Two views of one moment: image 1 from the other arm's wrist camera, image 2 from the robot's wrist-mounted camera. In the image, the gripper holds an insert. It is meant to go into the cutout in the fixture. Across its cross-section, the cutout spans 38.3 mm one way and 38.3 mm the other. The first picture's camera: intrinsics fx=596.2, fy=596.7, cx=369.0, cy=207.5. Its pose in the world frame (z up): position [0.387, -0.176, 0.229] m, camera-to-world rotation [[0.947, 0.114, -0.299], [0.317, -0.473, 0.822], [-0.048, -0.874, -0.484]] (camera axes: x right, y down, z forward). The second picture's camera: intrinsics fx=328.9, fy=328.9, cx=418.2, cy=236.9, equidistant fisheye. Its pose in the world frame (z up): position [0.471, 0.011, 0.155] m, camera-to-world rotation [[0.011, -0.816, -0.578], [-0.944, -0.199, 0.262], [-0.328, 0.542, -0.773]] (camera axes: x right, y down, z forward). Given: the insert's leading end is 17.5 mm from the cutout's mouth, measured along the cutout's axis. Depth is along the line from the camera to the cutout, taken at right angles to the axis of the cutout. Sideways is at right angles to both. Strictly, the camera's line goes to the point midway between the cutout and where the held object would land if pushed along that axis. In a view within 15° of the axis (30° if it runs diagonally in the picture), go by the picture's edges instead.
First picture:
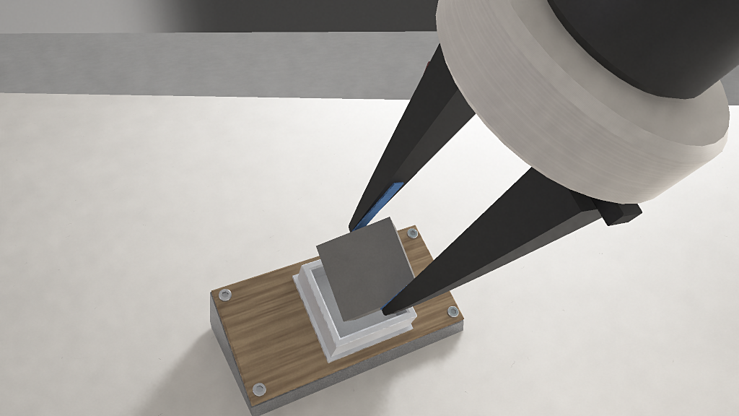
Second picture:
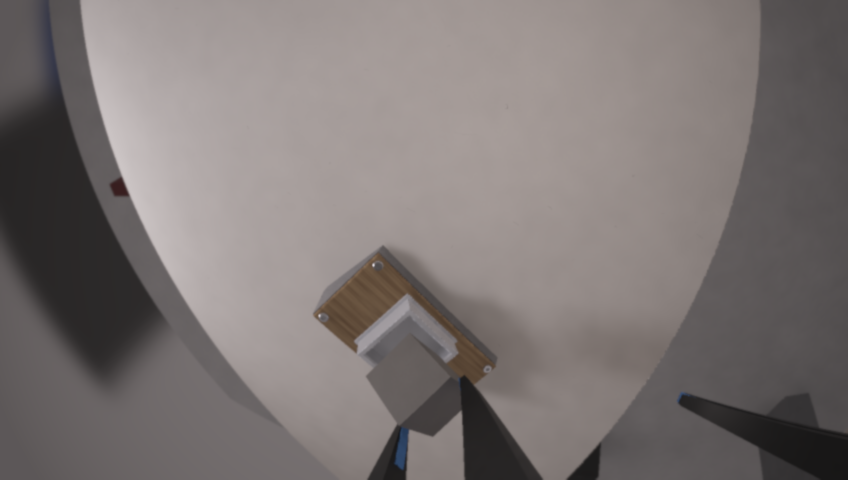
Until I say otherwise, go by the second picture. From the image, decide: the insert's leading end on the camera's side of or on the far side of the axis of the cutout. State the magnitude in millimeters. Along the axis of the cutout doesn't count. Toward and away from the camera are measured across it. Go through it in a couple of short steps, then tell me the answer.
The second picture: leading end at [404, 365], cutout at [408, 355]
The first picture: leading end at [375, 273], cutout at [359, 290]
Let g be the gap along the axis, d the offset away from the second picture's camera, and s the offset to the right in the second picture
s ≈ -3.3 mm
In the second picture it looks 6.0 mm out along the axis: 0.53 g + 0.85 d + 0.01 s = 6.0
In the first picture it looks 2.8 mm across the axis (right is positive): -0.97 d + 0.25 s = 2.8
Solving: g = 17.4 mm, d = -3.7 mm
Final answer: 3.7 mm to the camera's side
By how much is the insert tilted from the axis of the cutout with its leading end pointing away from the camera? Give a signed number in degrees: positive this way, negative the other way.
-15
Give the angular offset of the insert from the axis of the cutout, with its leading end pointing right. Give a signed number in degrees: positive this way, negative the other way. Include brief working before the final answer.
Leading end at [404, 365]
30 mm back along its center line: [432, 400]
If it were straight, that would be at [408, 397]
The difference has a component of 24.0 px right
At about 1.95 px/mm, that's 24.0 / 1.95 = 12.3 mm
Its rear end leans asin(12.3 / 30) = 24° that way, so its leading end points left
Final answer: -24
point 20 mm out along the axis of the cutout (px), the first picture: [368, 275]
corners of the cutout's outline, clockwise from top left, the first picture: [311, 269], [376, 247], [407, 311], [340, 337]
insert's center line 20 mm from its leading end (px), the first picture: [371, 271]
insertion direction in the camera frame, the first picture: [-0.23, 0.49, 0.84]
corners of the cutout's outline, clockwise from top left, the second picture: [365, 355], [409, 316], [450, 353], [407, 388]
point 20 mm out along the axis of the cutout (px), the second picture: [410, 372]
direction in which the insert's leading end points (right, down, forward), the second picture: [-0.52, -0.35, 0.78]
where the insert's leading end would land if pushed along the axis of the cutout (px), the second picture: [402, 350]
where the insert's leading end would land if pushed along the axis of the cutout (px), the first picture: [367, 286]
